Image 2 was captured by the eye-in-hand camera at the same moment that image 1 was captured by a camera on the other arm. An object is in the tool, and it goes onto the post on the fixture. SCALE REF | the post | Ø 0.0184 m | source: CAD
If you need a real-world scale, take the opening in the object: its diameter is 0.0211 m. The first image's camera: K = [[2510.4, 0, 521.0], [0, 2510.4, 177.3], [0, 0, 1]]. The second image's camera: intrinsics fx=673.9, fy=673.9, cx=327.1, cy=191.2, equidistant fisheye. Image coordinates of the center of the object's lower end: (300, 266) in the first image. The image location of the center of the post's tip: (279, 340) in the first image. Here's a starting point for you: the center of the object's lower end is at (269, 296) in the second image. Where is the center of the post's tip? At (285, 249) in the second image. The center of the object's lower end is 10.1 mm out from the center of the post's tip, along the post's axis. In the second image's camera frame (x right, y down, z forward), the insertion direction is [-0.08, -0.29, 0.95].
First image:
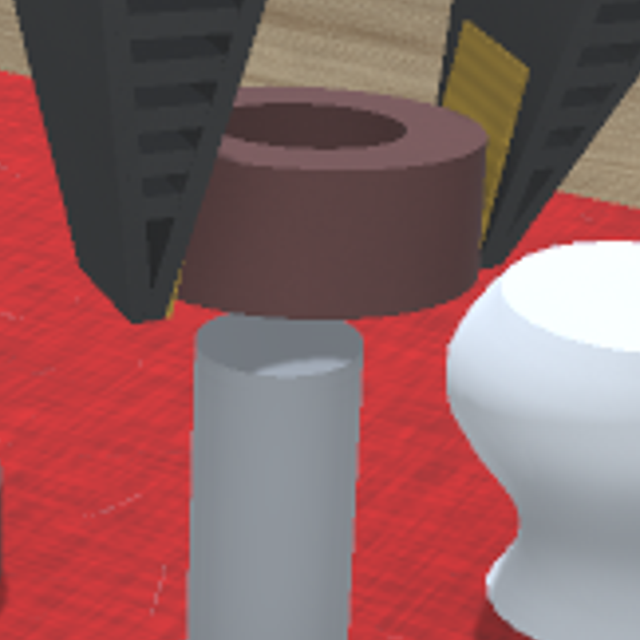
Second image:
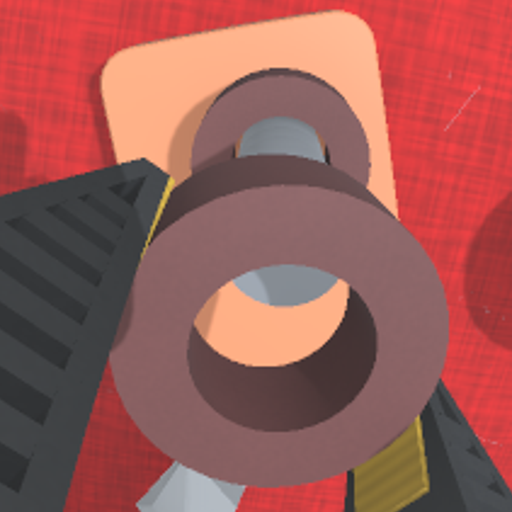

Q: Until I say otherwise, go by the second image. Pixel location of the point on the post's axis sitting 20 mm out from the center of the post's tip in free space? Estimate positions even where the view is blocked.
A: (288, 312)
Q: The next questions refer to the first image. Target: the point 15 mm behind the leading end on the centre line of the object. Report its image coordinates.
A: (307, 130)
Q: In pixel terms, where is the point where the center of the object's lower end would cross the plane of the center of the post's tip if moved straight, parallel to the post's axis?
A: (297, 352)
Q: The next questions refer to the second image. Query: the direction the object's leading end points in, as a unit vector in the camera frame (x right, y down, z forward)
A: [-0.18, -0.26, 0.95]
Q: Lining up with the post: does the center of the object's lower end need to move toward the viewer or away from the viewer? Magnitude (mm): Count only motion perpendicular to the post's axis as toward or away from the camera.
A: Toward, 3 mm
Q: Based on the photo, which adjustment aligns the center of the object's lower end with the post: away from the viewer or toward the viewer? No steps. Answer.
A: Toward
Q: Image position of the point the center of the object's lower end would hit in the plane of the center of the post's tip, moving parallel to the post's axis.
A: (269, 266)
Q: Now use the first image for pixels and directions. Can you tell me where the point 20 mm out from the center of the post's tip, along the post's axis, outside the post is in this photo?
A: (287, 169)
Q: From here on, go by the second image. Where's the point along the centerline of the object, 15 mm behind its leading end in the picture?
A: (283, 351)
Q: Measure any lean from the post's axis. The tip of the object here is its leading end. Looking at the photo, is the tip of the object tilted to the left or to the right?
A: To the left.
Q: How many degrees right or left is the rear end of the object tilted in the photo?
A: 6° right.
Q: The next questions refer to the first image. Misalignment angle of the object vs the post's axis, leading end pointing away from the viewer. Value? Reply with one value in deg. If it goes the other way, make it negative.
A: -6
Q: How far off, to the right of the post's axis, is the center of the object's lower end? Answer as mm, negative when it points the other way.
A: 2
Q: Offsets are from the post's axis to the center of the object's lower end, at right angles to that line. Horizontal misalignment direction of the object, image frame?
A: right
